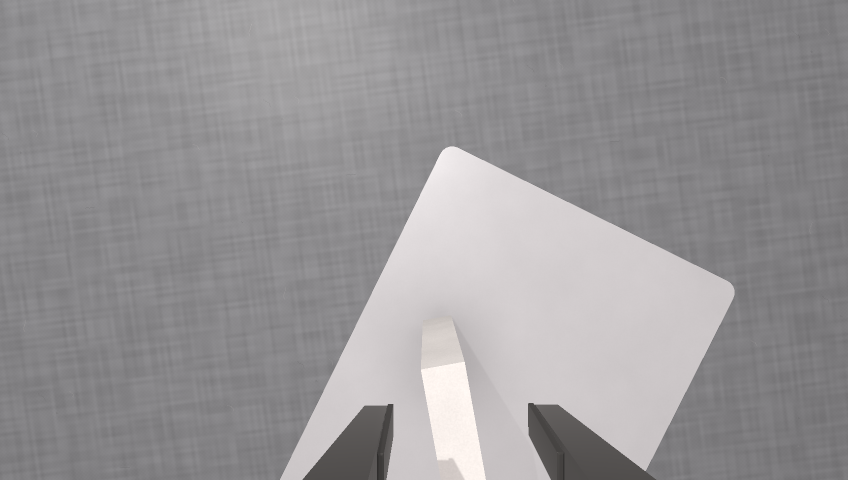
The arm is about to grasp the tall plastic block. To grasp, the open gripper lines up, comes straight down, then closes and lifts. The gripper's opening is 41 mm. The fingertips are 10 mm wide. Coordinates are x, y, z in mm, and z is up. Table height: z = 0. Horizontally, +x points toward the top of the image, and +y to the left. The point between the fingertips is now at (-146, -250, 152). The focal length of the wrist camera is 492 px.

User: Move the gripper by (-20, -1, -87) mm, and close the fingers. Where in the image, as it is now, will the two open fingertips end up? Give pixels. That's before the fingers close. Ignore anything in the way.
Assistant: (407, 390) and (492, 390)

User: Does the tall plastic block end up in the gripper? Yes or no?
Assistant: Yes

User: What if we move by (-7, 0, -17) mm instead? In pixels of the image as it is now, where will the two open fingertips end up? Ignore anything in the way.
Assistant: (396, 421) and (517, 421)

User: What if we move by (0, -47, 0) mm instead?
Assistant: (546, 419) and (681, 418)

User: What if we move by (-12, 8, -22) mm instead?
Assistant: (374, 430) and (491, 429)
